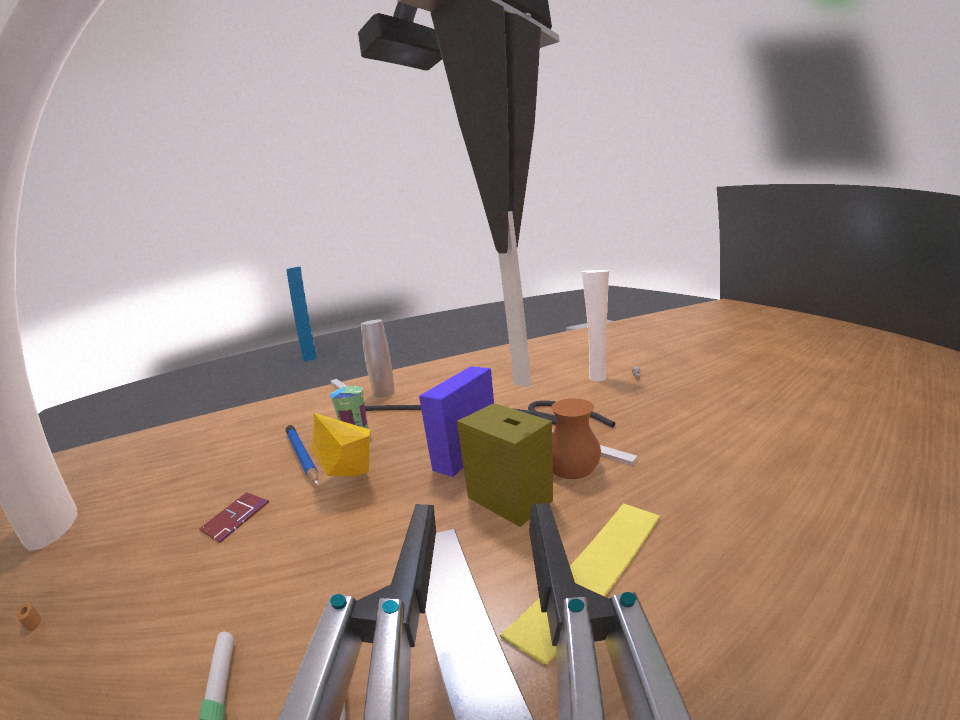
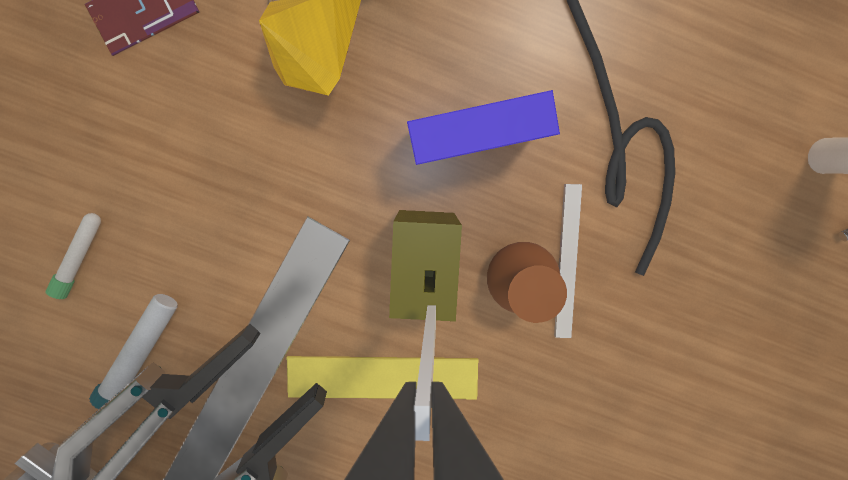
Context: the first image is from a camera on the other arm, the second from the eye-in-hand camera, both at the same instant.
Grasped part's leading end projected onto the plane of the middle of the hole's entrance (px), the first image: [525, 424]
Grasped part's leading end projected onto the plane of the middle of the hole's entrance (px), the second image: [430, 300]
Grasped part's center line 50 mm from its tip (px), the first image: [512, 288]
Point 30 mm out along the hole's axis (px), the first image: [508, 370]

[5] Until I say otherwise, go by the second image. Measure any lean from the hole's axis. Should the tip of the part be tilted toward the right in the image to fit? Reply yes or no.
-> no
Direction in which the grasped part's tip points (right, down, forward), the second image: [0.04, -0.15, 0.99]
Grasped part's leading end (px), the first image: [522, 384]

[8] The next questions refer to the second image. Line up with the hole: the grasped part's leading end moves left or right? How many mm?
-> 0 mm
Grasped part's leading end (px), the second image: [431, 316]
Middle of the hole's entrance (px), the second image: [429, 281]
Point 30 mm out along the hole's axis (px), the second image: [430, 299]
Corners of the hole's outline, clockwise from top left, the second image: [425, 270], [435, 271], [434, 292], [424, 292]
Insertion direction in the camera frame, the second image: [0.00, -0.15, 0.99]

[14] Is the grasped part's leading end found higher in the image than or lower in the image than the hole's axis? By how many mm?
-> Lower, 9 mm

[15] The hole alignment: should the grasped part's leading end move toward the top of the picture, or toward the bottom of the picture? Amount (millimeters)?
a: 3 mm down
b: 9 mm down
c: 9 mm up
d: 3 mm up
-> c
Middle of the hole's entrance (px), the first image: [511, 421]

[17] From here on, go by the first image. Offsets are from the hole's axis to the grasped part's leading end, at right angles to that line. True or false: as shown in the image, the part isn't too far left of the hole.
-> True
